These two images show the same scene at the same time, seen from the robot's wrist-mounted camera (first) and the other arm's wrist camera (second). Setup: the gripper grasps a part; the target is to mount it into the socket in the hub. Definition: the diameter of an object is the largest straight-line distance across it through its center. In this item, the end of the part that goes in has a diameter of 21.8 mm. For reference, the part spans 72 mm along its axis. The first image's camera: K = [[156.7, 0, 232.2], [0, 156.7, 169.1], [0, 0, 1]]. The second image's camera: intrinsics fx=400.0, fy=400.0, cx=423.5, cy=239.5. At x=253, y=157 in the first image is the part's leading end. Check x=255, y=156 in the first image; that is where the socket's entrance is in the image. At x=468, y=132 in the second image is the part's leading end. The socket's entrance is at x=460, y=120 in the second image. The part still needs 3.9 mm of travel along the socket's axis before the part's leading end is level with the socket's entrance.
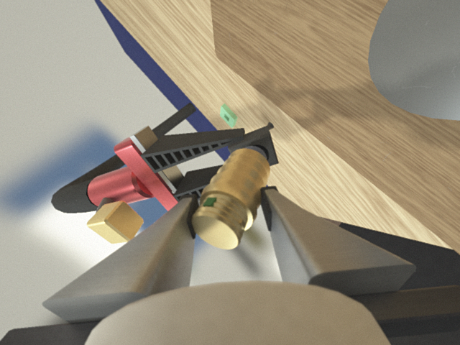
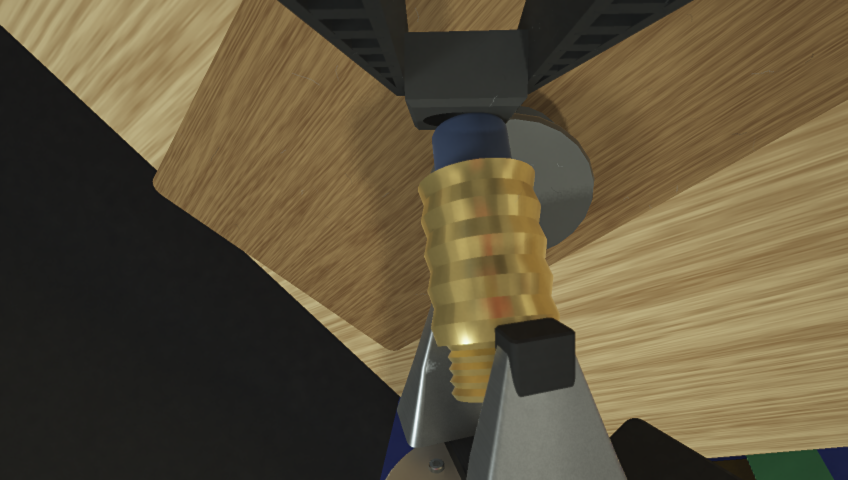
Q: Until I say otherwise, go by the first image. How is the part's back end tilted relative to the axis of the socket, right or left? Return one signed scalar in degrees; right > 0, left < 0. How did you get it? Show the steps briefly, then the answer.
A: Tip at x=253, y=157
50 mm back along its center line: x=231, y=200
If it were straight, that would be at x=263, y=202
The difference has a component of 31.6 px left
At about 1.79 px/mm, that's 31.6 / 1.79 = 17.7 mm
Its back end leans asin(17.7 / 50) = 21° that way, so its tip points right
Answer: -21
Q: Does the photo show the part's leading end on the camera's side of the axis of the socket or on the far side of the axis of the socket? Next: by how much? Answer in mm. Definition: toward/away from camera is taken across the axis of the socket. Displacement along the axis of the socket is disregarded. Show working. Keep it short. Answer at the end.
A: The first image: tip at x=253, y=157, socket at x=255, y=156
The second image: tip at x=468, y=132, socket at x=460, y=120
Let g be the gap along the axis, d the offset away from the first image's camera, and s the offset to the right in the first image
s ≈ -2.1 mm
In the first image it looks 0.1 mm out along the axis: 0.5 g + 0.86 d + 0.01 s = 0.1
In the second image it looks 3.5 mm out along the axis: 0.98 g - 0.03 d + 0.19 s = 3.5
Solving: g = 3.9 mm, d = -2.1 mm
Answer: camera's side, 2.1 mm
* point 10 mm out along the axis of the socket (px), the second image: x=460, y=154
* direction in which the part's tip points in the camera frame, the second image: [-0.09, -0.96, 0.26]
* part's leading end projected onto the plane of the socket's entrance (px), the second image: x=468, y=119
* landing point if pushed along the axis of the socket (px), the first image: x=252, y=155
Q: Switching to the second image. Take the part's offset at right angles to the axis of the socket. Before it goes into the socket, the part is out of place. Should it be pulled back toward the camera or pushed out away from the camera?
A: Pushed out
